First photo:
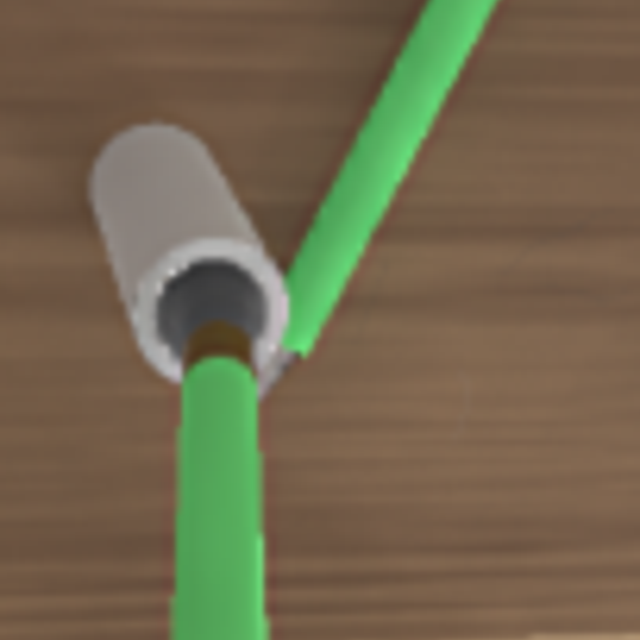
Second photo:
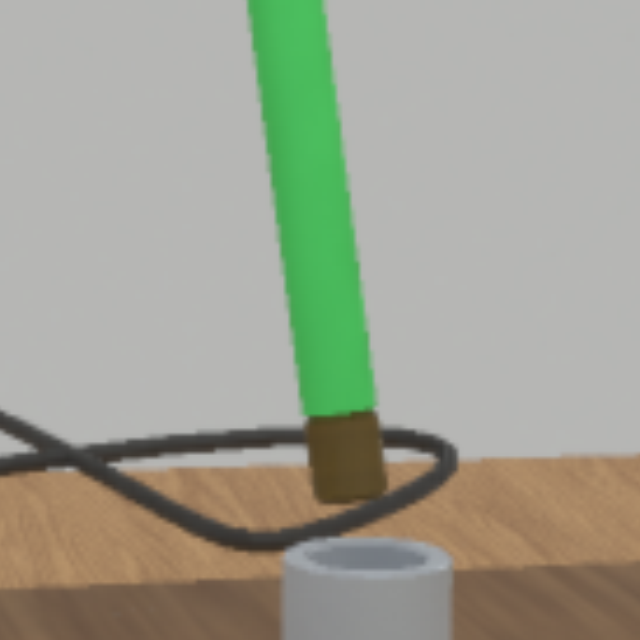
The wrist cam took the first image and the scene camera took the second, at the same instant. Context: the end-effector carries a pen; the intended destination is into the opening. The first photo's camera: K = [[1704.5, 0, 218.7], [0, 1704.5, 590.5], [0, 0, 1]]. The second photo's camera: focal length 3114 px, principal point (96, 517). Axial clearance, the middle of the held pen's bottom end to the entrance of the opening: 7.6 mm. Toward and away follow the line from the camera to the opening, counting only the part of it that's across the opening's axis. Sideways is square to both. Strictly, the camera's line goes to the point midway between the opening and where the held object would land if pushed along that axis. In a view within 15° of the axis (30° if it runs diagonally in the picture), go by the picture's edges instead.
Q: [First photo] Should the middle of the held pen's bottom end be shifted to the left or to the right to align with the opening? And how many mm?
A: 1.0 mm right
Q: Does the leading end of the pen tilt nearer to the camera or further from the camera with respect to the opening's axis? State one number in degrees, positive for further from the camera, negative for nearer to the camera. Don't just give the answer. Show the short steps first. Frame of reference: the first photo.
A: Leading end at (219, 350)
50 mm back along its center line: (219, 548)
If it were straight, that would be at (287, 505)
The difference has a component of 15.6 px further from the camera
At about 7.65 px/mm, that's 15.6 / 7.65 = 2.0 mm
Its tail end leans asin(2.0 / 50) = 2° that way, so its leading end points nearer to the camera
So: -2
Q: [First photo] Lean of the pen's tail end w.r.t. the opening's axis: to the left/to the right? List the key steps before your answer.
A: Leading end at (219, 350)
50 mm back along its center line: (219, 548)
If it were straight, that would be at (287, 505)
The difference has a component of 80.1 px to the left
At about 8.7 px/mm, that's 80.1 / 8.7 = 9.2 mm
Its tail end leans asin(9.2 / 50) = 11° that way, so its leading end points to the right
So: left
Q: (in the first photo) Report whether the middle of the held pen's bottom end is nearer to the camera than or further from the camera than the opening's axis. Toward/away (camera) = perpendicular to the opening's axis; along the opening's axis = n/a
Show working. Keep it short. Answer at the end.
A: The first photo: leading end at (219, 350), opening at (211, 315)
The second photo: leading end at (351, 500), opening at (368, 555)
Let g be the gap along the axis, d the offset away from the first photo's camera, and s the offset to the right in the first photo
s ≈ -1.0 mm
In the first photo it looks 4.8 mm out along the axis: 0.37 g + 0.93 d + 0.01 s = 4.8
In the second photo it looks 7.2 mm out along the axis: 0.97 g - 0.15 d - 0.17 s = 7.2
Solving: g = 7.6 mm, d = 2.2 mm
So: further
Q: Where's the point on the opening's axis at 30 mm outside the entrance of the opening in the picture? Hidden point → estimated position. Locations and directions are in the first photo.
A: (247, 394)
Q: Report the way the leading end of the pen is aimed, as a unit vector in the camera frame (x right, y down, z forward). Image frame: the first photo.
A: [0.00, -0.58, 0.82]
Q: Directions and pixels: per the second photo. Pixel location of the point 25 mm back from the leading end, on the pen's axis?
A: (327, 313)
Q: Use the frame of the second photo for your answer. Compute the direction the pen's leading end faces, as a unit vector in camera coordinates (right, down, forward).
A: [0.14, 0.99, 0.10]
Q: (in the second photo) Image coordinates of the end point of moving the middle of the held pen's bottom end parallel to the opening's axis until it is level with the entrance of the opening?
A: (350, 555)
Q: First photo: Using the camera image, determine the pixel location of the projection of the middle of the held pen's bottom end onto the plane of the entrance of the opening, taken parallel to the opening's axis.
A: (210, 331)
